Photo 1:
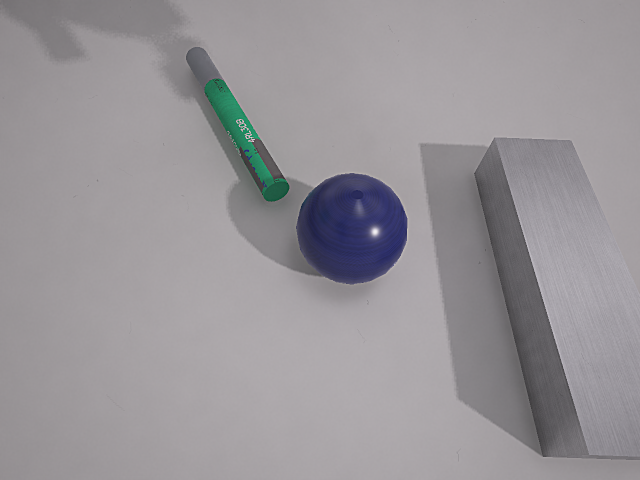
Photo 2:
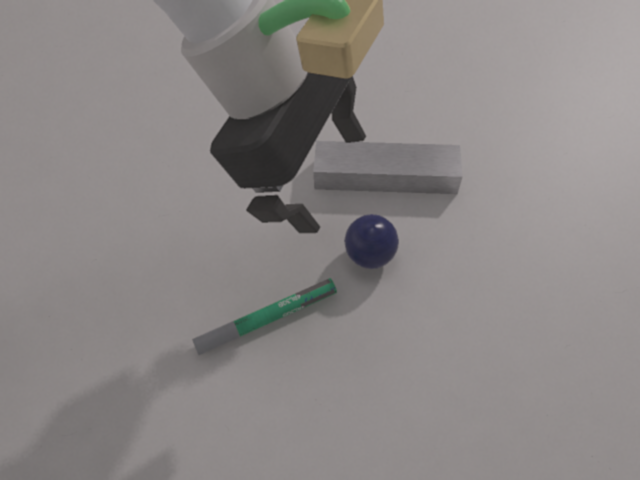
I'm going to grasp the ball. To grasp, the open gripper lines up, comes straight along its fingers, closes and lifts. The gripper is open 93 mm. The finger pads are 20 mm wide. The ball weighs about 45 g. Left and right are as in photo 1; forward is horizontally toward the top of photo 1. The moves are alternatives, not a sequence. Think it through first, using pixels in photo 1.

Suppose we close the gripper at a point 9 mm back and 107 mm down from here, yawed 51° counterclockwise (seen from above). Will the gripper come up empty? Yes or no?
Open fingertips: [260, 232] and [408, 164]
Their height above the table: 17 mm
Way in: clear.
The fingers overlap it by 16 mm from their tips.
They meet a corner or a slope.
That's too steep for friction to hold.
Answer: Yes

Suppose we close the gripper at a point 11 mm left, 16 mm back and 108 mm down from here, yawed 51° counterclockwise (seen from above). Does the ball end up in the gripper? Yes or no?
Open fingertips: [236, 244] and [390, 174]
Their height above the table: 17 mm
Way in: clear.
The fingers overlap it by 17 mm from their tips.
They meet a corner or a slope.
That's too steep for friction to hold.
Answer: No
